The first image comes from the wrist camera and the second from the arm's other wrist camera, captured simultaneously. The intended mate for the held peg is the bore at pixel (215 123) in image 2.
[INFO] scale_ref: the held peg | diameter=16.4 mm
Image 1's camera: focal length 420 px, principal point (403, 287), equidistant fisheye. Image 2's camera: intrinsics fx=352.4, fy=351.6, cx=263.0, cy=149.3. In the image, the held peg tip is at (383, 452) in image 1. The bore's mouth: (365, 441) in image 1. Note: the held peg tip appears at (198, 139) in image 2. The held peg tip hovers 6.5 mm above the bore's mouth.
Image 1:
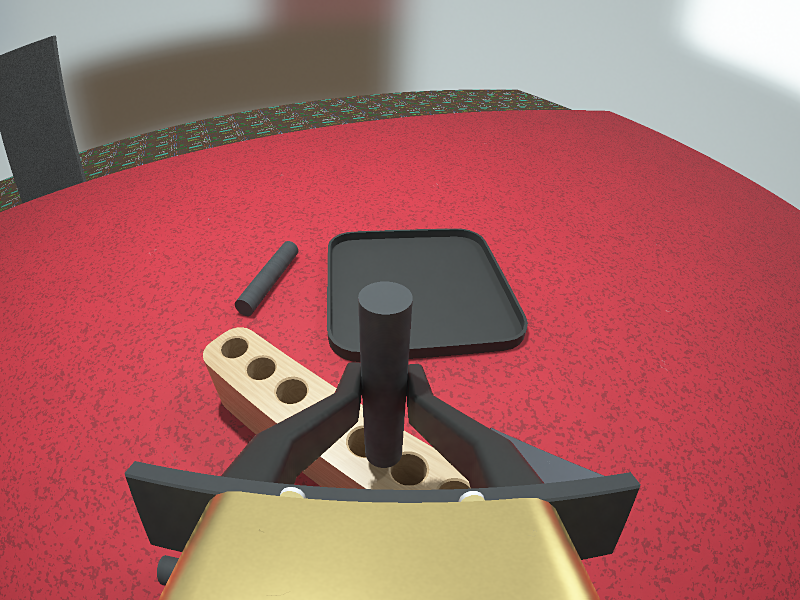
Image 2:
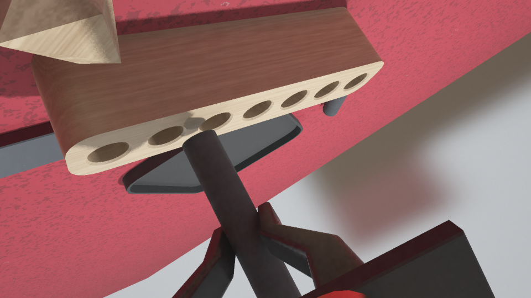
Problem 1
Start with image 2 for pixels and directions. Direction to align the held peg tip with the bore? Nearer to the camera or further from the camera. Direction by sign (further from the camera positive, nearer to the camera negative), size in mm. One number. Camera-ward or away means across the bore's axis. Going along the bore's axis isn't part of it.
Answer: 7.6
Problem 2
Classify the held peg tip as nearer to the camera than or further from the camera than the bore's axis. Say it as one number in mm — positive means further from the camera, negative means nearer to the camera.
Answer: -7.6
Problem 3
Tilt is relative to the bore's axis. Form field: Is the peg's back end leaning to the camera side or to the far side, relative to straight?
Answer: The back end leans 2° to the far side.
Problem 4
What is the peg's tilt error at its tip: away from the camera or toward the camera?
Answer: The tip is off by 2° toward the camera.
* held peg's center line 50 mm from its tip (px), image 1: (384, 378)
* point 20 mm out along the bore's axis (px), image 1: (364, 417)
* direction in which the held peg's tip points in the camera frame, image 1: [-0.04, 0.81, 0.58]
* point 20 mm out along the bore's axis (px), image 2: (234, 159)
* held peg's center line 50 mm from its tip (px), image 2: (250, 240)
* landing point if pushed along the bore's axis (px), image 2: (193, 127)
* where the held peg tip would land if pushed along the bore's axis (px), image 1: (383, 459)
